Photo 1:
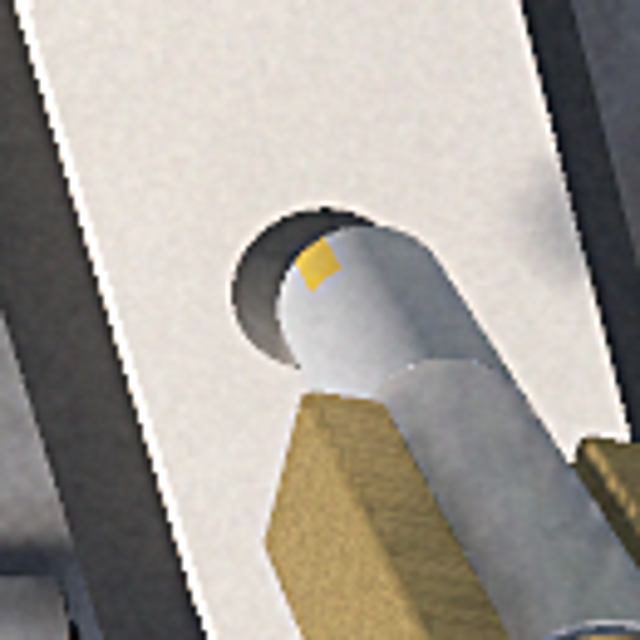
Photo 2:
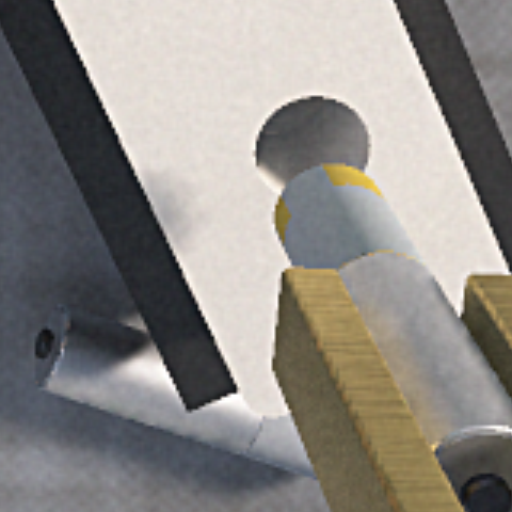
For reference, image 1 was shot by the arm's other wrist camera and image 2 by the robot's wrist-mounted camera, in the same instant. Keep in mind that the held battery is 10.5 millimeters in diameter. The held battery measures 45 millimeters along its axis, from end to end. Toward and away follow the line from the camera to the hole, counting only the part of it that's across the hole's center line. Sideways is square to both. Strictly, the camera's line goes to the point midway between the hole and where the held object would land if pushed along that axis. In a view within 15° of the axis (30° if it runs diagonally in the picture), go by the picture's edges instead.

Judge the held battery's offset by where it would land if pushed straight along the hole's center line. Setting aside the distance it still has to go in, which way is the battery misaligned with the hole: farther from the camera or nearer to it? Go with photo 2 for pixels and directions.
Farther

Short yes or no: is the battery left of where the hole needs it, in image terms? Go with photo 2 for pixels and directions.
Yes

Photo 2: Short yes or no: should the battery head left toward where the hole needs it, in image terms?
No

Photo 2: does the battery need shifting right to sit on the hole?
yes
